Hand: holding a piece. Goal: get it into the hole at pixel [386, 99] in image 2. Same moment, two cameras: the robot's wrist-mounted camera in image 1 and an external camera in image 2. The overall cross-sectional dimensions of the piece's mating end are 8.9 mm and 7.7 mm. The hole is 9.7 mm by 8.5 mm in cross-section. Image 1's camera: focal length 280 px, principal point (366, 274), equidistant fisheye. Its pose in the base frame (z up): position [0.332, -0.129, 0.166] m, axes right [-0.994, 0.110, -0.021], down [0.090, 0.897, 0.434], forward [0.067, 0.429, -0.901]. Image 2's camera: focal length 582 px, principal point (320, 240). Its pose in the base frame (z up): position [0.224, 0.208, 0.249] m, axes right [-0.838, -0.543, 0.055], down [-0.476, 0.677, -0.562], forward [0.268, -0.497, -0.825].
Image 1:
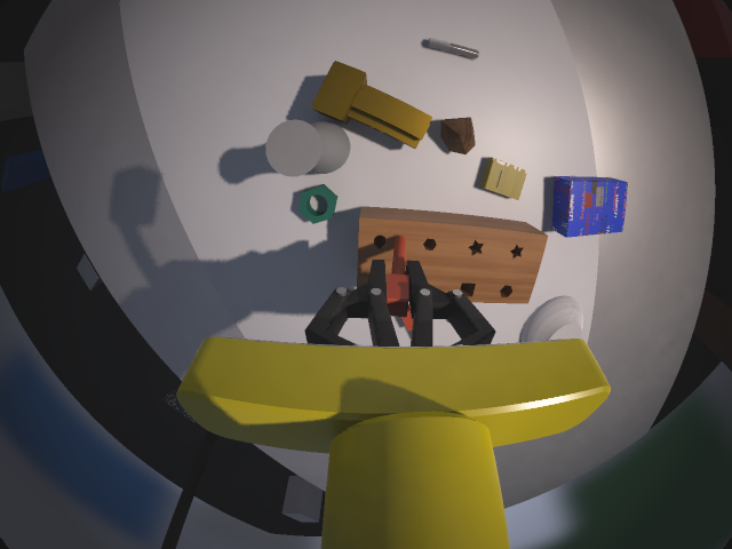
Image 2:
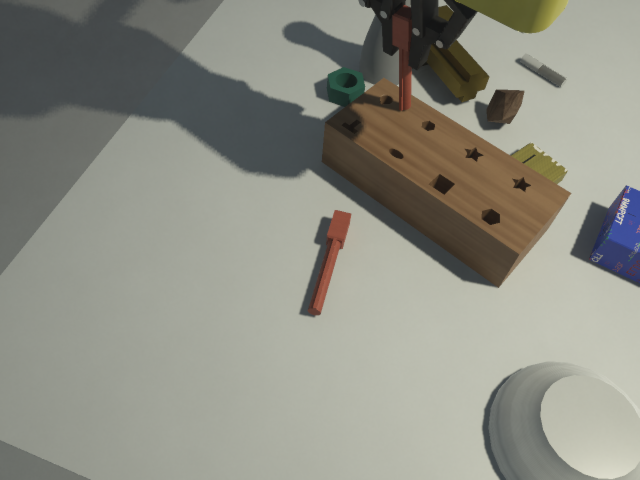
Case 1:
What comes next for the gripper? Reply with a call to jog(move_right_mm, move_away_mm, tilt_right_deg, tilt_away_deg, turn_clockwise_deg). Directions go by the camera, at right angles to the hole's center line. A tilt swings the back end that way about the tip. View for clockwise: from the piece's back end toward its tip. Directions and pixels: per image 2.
jog(-12.7, 4.8, 9, 4, 2)
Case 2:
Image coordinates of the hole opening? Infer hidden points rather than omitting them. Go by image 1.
(379, 241)
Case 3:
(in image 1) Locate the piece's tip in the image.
(400, 240)
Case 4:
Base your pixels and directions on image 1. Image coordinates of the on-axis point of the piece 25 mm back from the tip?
(399, 259)
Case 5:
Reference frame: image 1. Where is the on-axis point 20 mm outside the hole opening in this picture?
(380, 252)
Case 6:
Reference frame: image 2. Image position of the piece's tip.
(404, 105)
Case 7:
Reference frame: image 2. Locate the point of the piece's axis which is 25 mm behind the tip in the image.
(405, 75)
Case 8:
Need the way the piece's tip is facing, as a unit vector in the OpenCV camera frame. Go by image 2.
[0.11, 0.54, 0.84]
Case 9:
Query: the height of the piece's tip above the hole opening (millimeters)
2.0
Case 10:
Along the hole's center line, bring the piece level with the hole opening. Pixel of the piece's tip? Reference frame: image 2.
(404, 107)
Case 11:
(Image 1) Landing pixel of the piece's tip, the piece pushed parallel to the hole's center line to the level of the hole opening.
(400, 239)
